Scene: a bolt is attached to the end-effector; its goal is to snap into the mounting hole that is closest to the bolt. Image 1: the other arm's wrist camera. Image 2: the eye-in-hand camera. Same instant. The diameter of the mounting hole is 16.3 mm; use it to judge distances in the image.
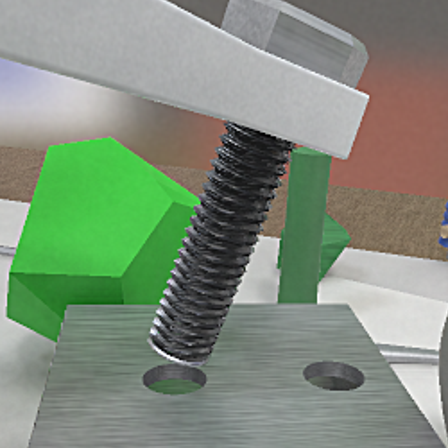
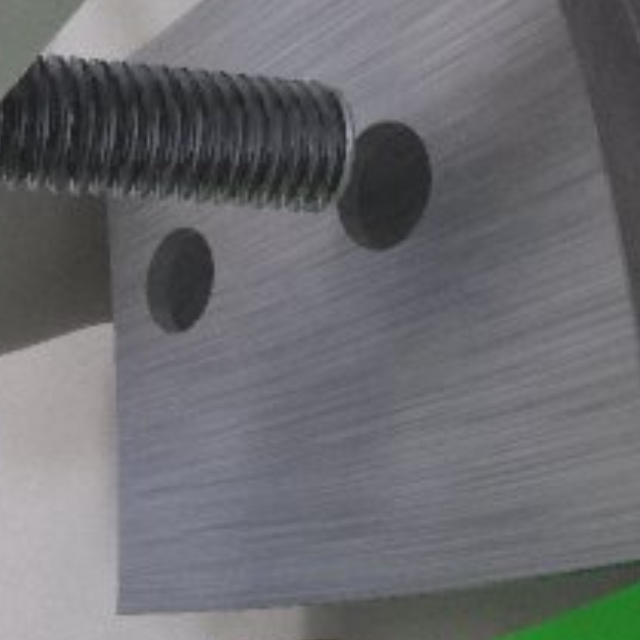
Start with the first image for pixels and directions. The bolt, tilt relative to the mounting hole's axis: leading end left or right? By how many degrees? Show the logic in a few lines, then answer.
Leading end at (177, 350)
50 mm back along its center line: (257, 144)
If it were straight, that would be at (176, 126)
The difference has a component of 81.2 px right
At about 4.93 px/mm, that's 81.2 / 4.93 = 16.5 mm
Its tail end leans asin(16.5 / 50) = 19° that way, so its leading end points left
=> left, 19 deg

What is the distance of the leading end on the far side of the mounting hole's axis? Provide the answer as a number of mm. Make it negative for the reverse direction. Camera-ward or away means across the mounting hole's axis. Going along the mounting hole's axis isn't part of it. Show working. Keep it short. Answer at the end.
The first image: leading end at (177, 350), mounting hole at (174, 378)
The second image: leading end at (326, 149), mounting hole at (382, 185)
Let g be the gap along the axis, d the offset away from the first image's camera, and s the offset to the right in the first image
s ≈ 0.8 mm
In the first image it looks 6.9 mm out along the axis: 0.88 g + 0.48 d = 6.9
In the second image it looks -2.3 mm across the axis (down is positive): 0.86 d + 0.51 s = -2.3
Solving: g = 9.6 mm, d = -3.1 mm
=> -3.1

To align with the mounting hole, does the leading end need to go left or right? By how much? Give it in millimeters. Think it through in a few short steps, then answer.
Leading end at (177, 350), mounting hole at (174, 378)
Gap along the axis ≈ 9.5 mm
Pushed straight in, it lands at (178, 384)
Its miss has a component of 3.2 px right
Scale that way ≈ 4.01 px/mm
Offset = 3.2 / 4.01 = 0.8 mm
=> left, 0.8 mm
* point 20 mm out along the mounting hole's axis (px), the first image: (174, 304)
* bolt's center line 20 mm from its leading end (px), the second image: (181, 134)
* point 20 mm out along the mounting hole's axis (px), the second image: (277, 154)
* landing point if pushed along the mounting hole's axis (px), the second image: (374, 164)

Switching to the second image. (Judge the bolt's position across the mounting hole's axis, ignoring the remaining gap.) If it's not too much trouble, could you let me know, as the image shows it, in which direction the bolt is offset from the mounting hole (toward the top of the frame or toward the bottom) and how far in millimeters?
Toward the top of the frame, 2.2 mm

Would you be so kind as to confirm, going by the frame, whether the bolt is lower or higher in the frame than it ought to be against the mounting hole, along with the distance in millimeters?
Higher, 2.2 mm

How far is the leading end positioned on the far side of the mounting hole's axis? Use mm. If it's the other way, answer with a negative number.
2.3

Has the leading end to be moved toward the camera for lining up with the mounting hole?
yes
